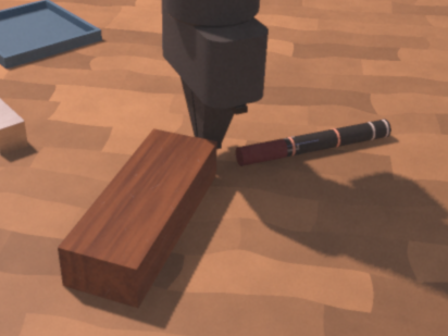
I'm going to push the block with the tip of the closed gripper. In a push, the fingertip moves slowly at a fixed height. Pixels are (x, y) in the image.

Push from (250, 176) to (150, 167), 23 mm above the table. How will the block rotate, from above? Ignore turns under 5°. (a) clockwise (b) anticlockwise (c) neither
b
